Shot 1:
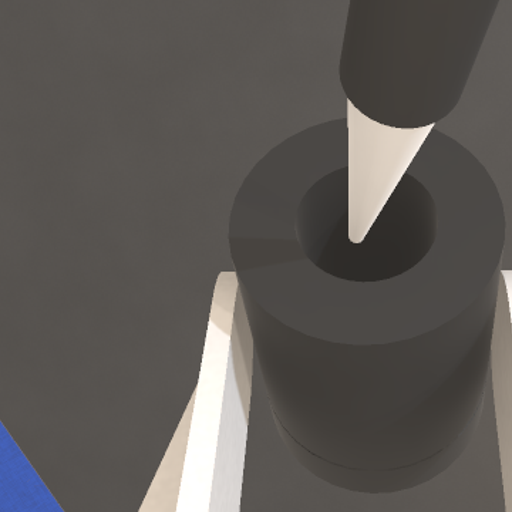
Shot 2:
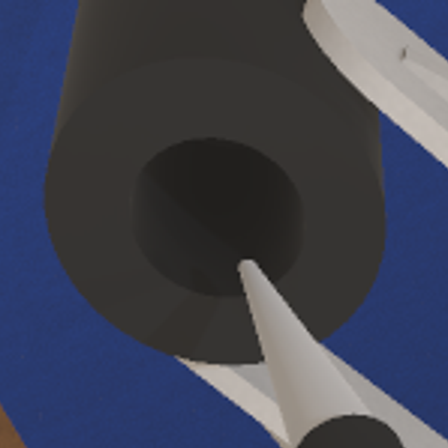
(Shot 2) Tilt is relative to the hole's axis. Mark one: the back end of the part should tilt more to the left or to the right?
left
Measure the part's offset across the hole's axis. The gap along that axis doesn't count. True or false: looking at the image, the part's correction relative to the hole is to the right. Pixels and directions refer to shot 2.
False
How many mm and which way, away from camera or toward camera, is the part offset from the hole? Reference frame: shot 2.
2.5 mm away from the camera.
